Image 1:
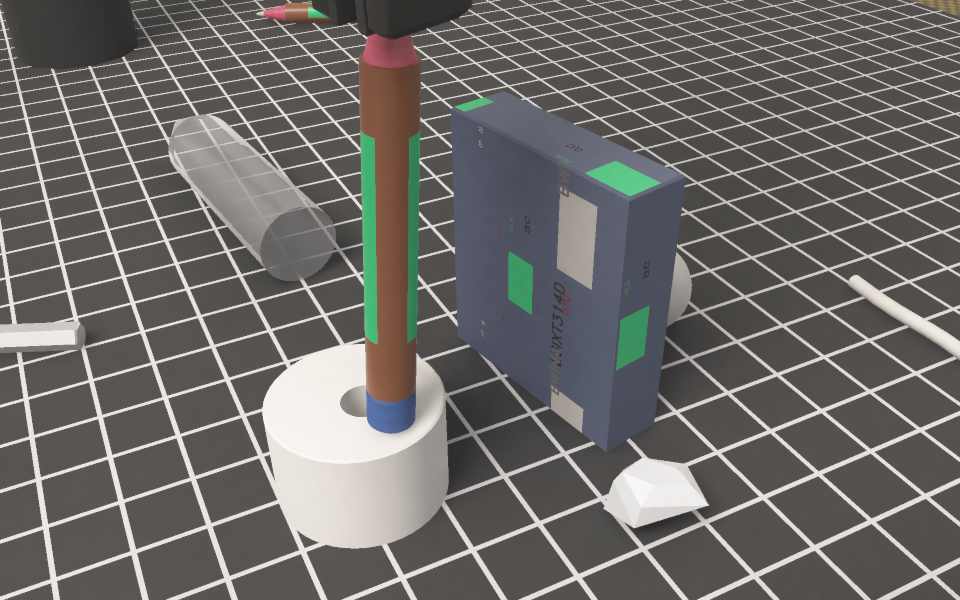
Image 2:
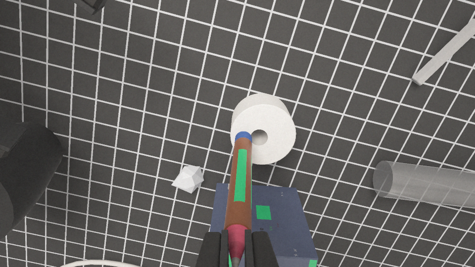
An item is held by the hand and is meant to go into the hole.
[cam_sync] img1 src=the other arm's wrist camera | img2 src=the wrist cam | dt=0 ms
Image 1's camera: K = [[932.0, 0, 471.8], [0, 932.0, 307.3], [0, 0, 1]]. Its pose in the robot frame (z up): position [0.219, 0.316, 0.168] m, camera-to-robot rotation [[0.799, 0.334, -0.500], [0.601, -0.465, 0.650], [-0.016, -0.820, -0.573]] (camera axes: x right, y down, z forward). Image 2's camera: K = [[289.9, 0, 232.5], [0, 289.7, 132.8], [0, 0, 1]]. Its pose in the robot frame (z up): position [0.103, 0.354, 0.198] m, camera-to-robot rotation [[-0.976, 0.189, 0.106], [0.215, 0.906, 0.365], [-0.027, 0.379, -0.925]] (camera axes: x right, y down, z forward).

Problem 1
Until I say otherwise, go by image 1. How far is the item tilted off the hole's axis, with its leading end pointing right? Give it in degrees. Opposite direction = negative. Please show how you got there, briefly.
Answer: Leading end at (391, 420)
50 mm back along its center line: (390, 210)
If it were straight, that would be at (372, 211)
The difference has a component of 17.5 px right
At about 5.59 px/mm, that's 17.5 / 5.59 = 3.1 mm
Its rear end leans asin(3.1 / 50) = 4° that way, so its leading end points left
=> -4

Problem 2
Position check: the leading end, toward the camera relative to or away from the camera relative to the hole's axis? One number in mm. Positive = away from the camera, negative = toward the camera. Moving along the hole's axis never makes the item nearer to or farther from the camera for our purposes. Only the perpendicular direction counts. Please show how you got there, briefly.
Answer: Image 1: leading end at (391, 420), hole at (364, 400)
Image 2: leading end at (243, 138), hole at (259, 137)
Let g be the gap along the axis, d the offset away from image 1's camera, and s the offset to the right in image 1
s ≈ 5.2 mm
In image 1 it looks -4.7 mm out along the axis: 0.76 g + 0.65 d - 0.01 s = -4.7
In image 2 it looks -9.3 mm across the axis (right is positive): 0.75 d - 0.66 s = -9.3
Solving: g = 0.6 mm, d = -7.8 mm
=> -7.8
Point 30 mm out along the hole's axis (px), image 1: (352, 285)
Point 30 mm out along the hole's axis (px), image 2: (262, 160)
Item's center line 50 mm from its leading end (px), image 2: (240, 187)
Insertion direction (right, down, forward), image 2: [0.03, -0.38, 0.92]
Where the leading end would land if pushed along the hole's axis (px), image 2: (243, 137)
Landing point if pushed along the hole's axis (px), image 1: (391, 422)

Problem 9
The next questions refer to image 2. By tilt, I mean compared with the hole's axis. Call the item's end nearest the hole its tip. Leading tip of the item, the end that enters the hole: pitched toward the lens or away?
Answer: Toward the lens

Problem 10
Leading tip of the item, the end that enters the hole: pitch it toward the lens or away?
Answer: Away

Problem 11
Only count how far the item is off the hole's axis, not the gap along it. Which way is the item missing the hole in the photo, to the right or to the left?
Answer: It's missing it to the left.
